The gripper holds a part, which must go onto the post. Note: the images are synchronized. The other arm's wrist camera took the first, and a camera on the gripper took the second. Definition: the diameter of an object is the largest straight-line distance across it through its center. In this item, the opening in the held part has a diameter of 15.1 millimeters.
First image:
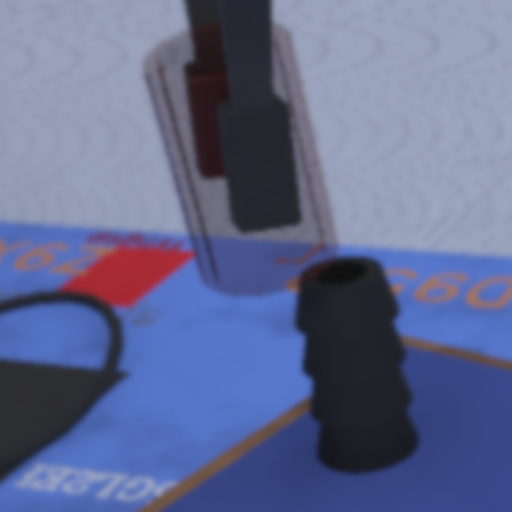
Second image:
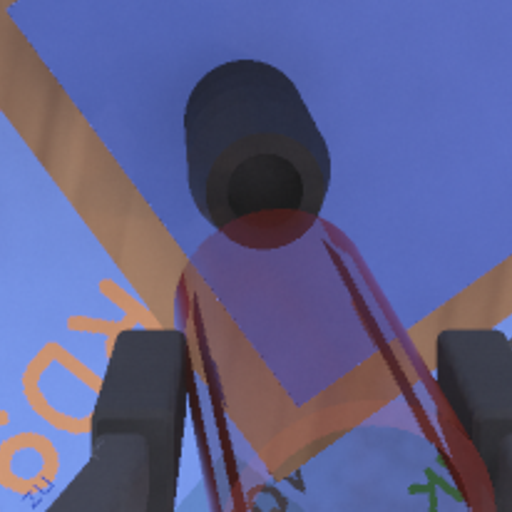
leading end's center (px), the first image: (269,260)
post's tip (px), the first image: (340,273)
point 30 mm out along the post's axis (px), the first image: (306,62)
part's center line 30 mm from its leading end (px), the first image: (217,54)
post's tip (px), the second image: (265,191)
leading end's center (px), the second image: (273,303)
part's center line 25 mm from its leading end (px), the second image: (338,477)
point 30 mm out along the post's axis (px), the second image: (304,330)
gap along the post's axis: 4.3 mm
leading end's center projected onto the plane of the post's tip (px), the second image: (269,284)
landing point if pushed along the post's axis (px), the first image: (274,289)
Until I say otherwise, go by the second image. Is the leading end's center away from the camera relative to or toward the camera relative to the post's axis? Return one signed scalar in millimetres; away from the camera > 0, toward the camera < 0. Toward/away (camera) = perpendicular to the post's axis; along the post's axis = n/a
9.0
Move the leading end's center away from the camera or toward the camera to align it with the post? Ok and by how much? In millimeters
toward, 9.0 mm
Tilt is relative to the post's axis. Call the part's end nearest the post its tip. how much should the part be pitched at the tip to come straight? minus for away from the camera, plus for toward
-5°
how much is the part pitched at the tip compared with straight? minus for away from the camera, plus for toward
+5°
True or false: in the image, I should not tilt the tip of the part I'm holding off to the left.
True
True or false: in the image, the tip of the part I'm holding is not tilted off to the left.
False
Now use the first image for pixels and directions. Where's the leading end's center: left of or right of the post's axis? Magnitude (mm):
left, 9.0 mm
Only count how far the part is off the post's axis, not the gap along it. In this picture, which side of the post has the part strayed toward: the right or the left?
It has strayed toward the left.
